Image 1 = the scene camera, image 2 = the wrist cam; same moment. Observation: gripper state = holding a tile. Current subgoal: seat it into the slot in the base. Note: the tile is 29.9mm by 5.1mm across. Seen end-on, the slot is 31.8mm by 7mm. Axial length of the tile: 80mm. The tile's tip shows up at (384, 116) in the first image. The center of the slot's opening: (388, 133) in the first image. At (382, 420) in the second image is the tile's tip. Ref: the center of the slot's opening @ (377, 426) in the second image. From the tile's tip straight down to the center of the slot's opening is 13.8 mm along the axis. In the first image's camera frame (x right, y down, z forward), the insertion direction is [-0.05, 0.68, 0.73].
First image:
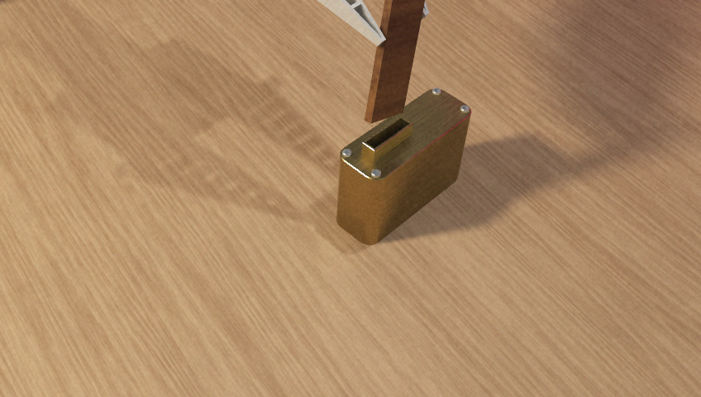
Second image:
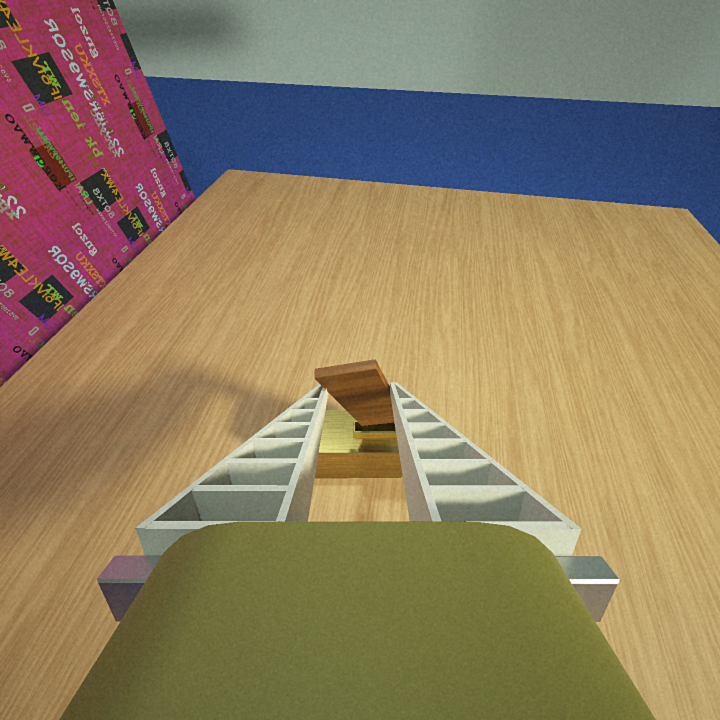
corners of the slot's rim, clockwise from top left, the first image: (365, 142), (401, 118), (409, 123), (374, 148)
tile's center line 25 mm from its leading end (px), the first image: (391, 77)
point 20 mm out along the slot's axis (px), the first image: (390, 107)
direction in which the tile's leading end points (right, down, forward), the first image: [-0.15, 0.86, 0.48]
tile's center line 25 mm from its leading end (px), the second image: (373, 408)
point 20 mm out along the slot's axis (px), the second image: (378, 413)
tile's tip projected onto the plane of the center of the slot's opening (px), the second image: (381, 428)
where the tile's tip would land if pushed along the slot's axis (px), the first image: (382, 133)
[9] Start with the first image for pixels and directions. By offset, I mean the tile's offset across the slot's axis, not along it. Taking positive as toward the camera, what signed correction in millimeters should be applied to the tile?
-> -1.3 mm
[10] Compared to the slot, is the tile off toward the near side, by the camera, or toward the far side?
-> Toward the near side, 1.3 mm.
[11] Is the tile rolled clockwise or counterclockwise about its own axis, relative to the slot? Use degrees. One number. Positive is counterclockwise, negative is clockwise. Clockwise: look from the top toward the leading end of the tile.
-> 0
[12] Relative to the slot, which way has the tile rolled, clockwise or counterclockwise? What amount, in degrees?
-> 0°
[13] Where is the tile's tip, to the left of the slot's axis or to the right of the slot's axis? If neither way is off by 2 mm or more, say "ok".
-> left
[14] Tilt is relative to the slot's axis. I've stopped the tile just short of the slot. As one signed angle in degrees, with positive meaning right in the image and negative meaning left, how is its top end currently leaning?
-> 4°
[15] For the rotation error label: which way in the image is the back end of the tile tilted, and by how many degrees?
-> Right, 4°
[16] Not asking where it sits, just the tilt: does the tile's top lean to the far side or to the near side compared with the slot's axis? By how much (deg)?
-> 18° to the far side
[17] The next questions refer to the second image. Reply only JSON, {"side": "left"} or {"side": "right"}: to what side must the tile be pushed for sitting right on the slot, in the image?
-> {"side": "left"}
